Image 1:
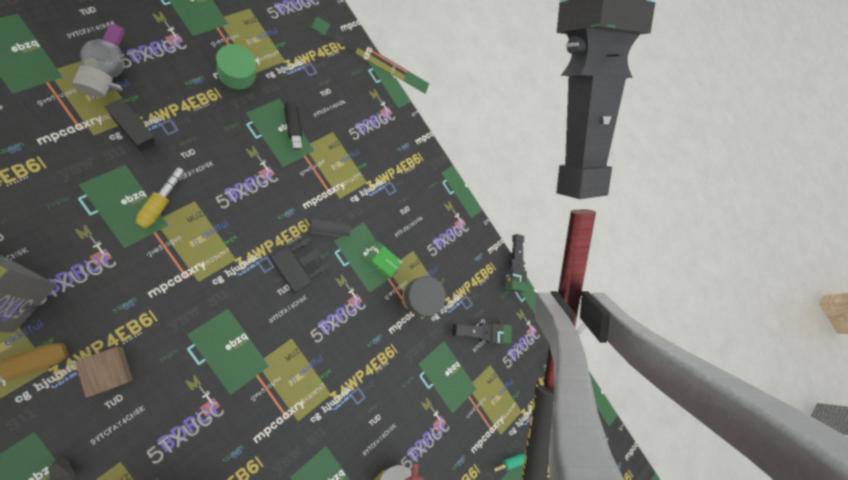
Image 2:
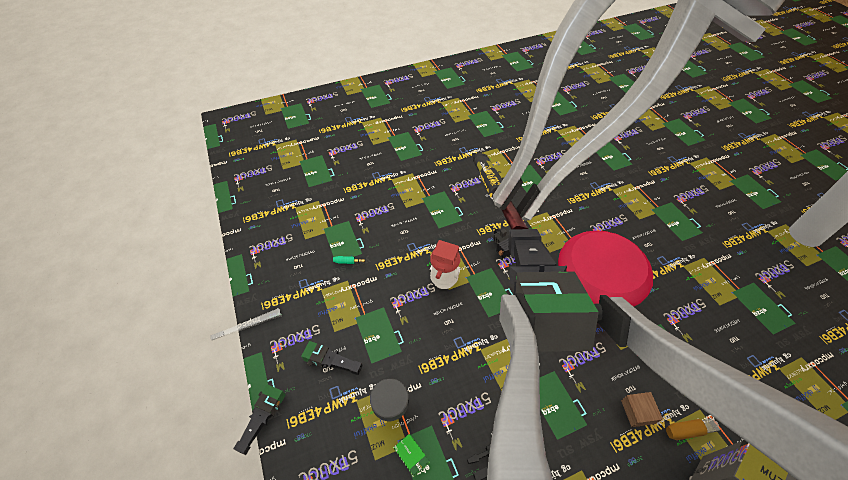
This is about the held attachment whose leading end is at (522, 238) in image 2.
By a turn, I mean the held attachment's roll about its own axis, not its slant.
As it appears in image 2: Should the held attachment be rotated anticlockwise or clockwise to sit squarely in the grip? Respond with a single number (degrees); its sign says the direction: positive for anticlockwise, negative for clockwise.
-4
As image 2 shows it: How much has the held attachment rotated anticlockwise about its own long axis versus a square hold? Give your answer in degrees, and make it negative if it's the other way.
+4
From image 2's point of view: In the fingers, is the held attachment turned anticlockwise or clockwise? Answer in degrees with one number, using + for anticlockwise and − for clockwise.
+4
